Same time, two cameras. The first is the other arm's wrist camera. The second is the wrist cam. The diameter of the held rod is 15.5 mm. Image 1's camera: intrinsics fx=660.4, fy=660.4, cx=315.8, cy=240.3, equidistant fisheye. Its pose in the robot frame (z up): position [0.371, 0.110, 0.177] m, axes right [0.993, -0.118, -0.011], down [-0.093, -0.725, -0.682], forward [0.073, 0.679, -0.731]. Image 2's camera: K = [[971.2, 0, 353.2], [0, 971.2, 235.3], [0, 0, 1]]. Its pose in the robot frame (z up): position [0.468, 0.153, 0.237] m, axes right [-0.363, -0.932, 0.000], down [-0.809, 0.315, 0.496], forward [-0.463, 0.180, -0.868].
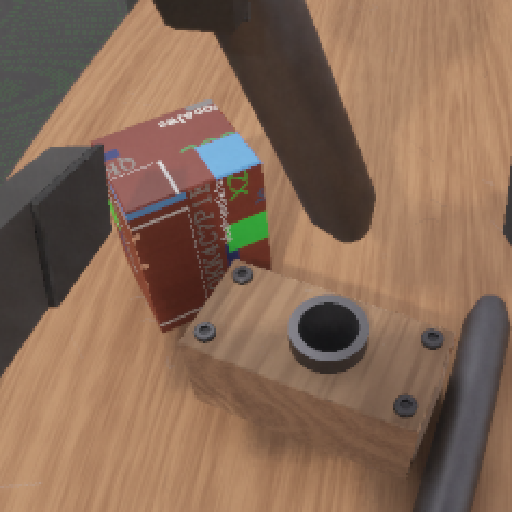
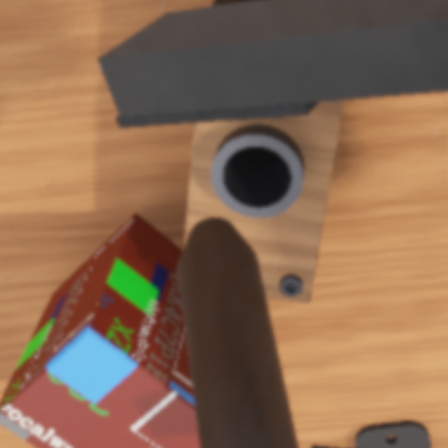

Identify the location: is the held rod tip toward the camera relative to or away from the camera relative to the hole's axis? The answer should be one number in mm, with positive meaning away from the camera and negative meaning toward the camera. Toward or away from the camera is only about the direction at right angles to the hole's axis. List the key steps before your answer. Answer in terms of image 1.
Image 1: tip at [350, 225], hole at [328, 326]
Image 2: tip at [212, 234], hole at [257, 177]
Let g be the gap along the axis, d the offset away from image 1's camera, and s the offset to the right in image 1
s ≈ 4.7 mm
In image 1 it looks 22.9 mm out along the axis: 0.58 g + 0.81 d - 0.02 s = 22.9
In image 2 it looks -6.4 mm across the axis (right is positive): -0.91 d - 0.42 s = -6.4
Solving: g = 32.9 mm, d = 4.9 mm
=> 4.9
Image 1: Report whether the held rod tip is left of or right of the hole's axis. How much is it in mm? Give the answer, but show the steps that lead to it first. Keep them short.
Tip at [350, 225], hole at [328, 326]
Gap along the axis ≈ 32.7 mm
Pushed straight in, it lands at [347, 312]
Its miss has a component of 18.2 px right
Scale that way ≈ 3.83 px/mm
Offset = 18.2 / 3.83 = 4.8 mm
=> right, 4.8 mm
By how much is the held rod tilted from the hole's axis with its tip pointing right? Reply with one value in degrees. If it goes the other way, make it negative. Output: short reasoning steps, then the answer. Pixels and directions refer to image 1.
Tip at [350, 225]
50 mm back along its center line: [280, 63]
If it were straight, that would be at [357, 28]
The difference has a component of 75.6 px left
At about 5.77 px/mm, that's 75.6 / 5.77 = 13.1 mm
Its back end leans asin(13.1 / 50) = 15° that way, so its tip points right
=> 15
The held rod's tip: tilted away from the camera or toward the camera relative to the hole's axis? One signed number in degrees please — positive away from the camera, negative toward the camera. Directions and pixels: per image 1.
10
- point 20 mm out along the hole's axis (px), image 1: [329, 277]
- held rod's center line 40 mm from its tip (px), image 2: [240, 393]
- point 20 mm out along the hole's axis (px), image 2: [249, 219]
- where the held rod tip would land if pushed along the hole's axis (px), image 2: [230, 163]
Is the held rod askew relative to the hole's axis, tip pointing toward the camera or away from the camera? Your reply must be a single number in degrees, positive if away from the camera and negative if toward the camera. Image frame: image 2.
-10
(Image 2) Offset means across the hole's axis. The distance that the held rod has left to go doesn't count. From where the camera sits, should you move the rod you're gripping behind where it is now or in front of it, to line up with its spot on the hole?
Behind
